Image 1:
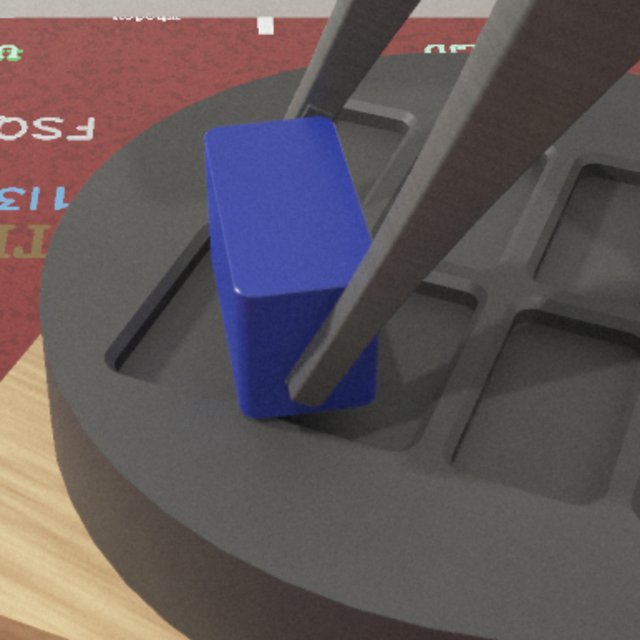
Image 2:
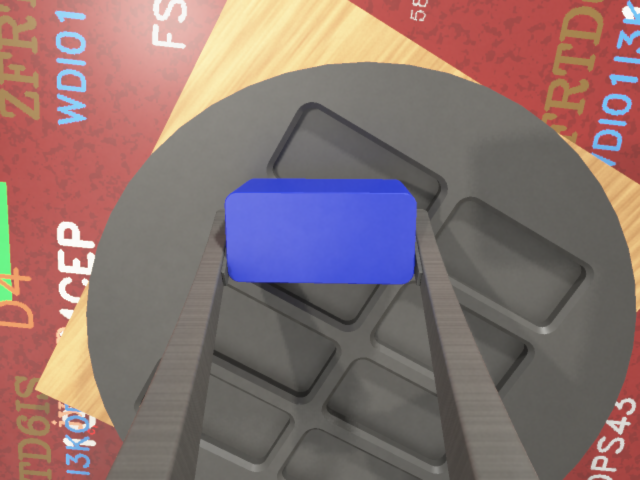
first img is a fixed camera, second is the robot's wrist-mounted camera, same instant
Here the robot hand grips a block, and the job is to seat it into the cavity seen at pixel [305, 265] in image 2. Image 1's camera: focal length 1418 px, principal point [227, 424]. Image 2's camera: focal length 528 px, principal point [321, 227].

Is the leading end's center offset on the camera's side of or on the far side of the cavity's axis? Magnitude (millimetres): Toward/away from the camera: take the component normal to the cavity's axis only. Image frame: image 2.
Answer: camera's side, 19.8 mm
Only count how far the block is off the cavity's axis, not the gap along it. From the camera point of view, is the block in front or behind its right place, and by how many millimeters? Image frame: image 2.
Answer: In front, 19.8 mm
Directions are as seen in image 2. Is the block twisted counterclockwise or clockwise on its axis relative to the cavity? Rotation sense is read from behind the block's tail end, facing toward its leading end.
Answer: counterclockwise
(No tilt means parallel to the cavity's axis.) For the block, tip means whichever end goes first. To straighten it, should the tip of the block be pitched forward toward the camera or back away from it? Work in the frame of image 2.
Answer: The tip should be pitched forward toward the camera.
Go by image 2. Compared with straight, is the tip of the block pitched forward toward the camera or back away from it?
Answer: The tip is pitched back away from the camera.
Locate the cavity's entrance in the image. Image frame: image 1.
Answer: [382, 346]
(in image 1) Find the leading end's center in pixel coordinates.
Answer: [289, 322]
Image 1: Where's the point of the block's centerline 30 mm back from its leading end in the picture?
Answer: [287, 210]
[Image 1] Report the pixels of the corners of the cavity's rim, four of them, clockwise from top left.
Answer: [363, 258], [483, 288], [405, 449], [270, 410]
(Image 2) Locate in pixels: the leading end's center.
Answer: [323, 217]
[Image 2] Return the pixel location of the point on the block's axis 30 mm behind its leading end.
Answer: [320, 236]
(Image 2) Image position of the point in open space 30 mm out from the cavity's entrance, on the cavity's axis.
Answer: [303, 296]
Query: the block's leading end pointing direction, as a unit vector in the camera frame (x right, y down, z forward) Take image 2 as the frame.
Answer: [0.04, -0.21, 0.98]
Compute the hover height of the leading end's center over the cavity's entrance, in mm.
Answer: 3.2 mm
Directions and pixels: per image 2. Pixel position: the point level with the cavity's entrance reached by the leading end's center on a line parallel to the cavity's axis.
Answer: [323, 215]
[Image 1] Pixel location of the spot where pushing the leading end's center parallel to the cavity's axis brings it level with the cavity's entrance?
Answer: [288, 333]
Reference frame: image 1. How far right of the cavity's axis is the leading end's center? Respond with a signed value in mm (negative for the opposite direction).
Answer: -20.6
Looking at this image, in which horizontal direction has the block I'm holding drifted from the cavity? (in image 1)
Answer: To the left.
